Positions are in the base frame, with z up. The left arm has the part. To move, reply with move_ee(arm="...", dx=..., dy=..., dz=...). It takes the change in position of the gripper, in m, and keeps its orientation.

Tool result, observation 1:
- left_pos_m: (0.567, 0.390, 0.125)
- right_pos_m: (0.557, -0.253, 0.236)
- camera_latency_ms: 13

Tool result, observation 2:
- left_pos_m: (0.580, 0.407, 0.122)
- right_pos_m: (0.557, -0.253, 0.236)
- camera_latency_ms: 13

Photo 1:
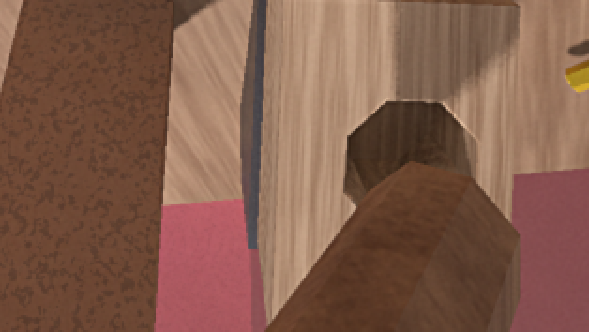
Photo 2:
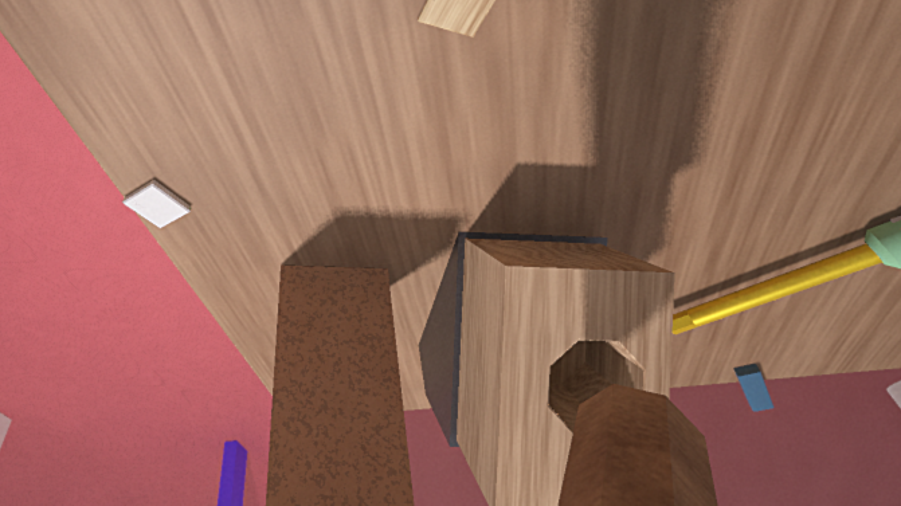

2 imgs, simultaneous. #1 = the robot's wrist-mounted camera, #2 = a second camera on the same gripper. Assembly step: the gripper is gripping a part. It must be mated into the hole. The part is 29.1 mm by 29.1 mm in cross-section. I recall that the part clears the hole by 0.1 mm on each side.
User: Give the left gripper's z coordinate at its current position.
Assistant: 0.122 m
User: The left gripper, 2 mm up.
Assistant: move_ee(arm="left", dx=0.000, dy=0.000, dz=0.002)
